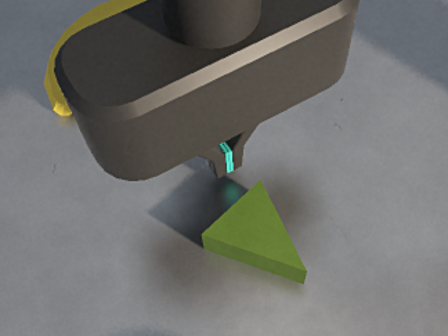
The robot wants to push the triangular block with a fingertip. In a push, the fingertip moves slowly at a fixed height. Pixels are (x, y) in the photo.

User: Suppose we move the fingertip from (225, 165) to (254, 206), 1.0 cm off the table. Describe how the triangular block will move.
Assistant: It slides, and turns clockwise by about 15° (seen from above).
